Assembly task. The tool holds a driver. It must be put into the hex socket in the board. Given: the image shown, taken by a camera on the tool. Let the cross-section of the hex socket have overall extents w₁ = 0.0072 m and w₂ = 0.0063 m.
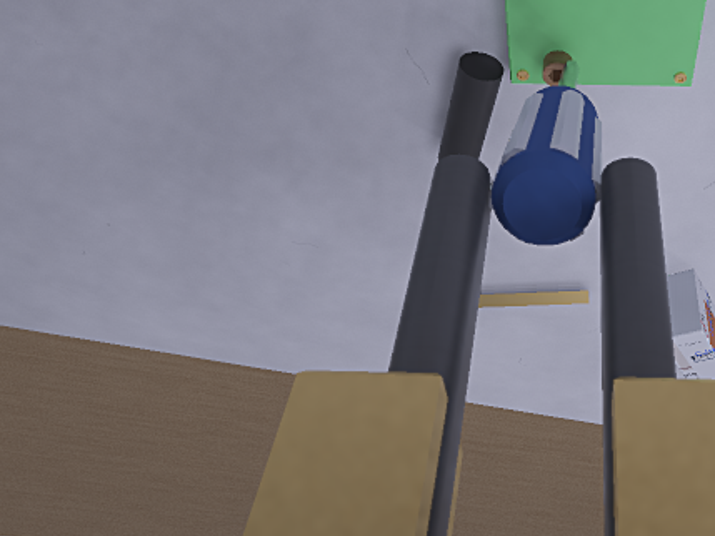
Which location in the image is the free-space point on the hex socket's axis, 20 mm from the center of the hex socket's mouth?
(555, 107)

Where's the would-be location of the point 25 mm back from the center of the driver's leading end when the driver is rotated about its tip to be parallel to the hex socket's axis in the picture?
(570, 108)

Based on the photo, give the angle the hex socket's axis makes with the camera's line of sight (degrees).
36 degrees

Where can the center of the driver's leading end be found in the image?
(571, 67)

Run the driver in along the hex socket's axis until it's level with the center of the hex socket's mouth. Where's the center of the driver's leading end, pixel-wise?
(571, 65)

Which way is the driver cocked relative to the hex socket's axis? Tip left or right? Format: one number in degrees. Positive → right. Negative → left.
3

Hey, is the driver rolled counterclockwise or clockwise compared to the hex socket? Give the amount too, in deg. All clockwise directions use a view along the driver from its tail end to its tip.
Unclear from this view: probably between 4 degrees clockwise and 26 degrees counterclockwise. I'd look again from closer, or from another side.

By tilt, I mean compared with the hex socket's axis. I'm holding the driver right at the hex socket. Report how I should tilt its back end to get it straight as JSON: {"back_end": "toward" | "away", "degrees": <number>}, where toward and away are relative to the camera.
{"back_end": "away", "degrees": 23}

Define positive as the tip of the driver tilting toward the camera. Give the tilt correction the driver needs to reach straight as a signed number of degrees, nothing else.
23

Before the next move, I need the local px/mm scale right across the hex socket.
2.5

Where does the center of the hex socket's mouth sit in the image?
(557, 75)

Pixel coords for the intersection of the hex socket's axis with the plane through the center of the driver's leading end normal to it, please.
(557, 77)

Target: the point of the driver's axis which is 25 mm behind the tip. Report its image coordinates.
(568, 83)

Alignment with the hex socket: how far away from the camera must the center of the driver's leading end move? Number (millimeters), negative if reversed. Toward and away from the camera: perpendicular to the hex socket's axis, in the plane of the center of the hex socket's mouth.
5.2

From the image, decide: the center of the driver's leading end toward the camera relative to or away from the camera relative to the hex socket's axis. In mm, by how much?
toward, 5.2 mm
